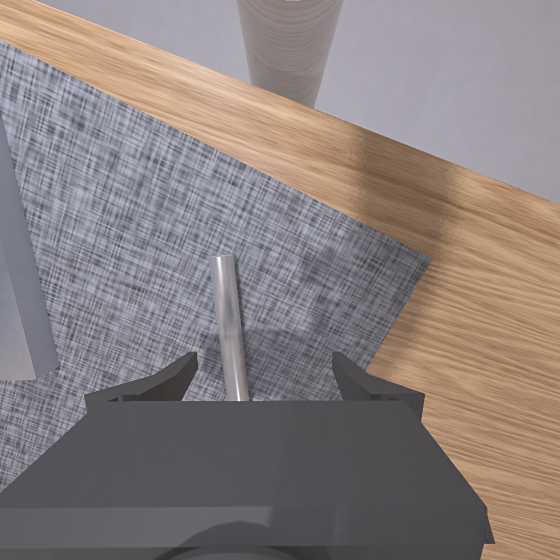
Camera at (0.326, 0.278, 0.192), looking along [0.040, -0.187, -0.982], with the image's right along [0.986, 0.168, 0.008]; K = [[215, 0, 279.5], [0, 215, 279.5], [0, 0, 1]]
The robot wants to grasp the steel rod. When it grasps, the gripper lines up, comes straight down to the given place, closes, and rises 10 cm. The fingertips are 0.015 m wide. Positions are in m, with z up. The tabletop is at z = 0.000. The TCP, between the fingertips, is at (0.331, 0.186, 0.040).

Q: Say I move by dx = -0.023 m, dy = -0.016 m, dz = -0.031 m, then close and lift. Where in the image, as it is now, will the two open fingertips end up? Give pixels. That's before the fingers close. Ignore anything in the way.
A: (183, 352) and (295, 352)

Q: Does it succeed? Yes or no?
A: Yes
